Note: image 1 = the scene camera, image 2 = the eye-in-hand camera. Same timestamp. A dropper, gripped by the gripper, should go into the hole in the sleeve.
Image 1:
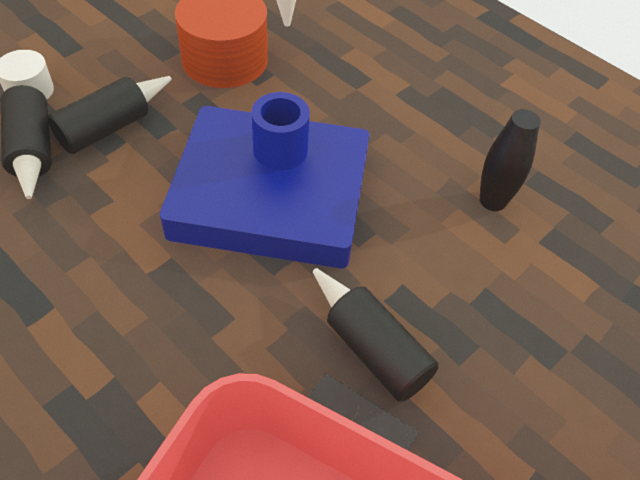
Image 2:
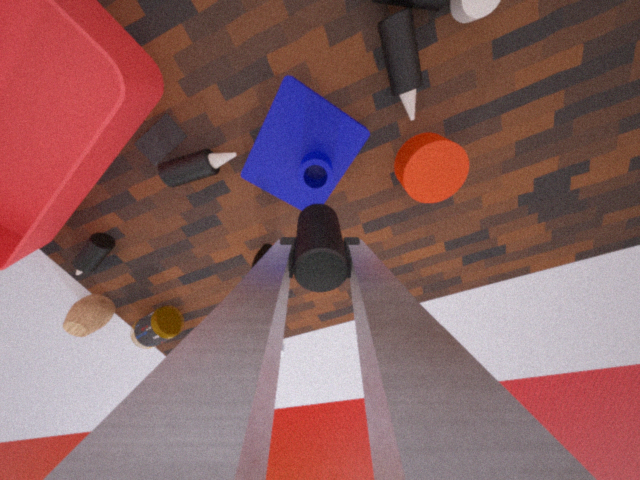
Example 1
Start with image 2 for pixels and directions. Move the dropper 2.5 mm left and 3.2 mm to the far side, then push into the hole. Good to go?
No. That move goes the wrong way. Swing the dropper's tail end 2.9° left, pivoting on its tip. Move the dropper 2.5 mm left and 3.2 mm to the near side. Then guide it straight in.
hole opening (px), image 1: (280, 111)
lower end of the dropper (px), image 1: (287, 24)
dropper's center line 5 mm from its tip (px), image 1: (286, 13)
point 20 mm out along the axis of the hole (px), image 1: (280, 75)
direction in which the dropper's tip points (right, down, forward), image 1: [-0.01, 0.62, 0.78]
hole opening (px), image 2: (315, 176)
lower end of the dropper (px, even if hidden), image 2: (317, 206)
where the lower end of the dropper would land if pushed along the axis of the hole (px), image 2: (318, 181)
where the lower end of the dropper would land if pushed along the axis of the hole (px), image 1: (286, 106)
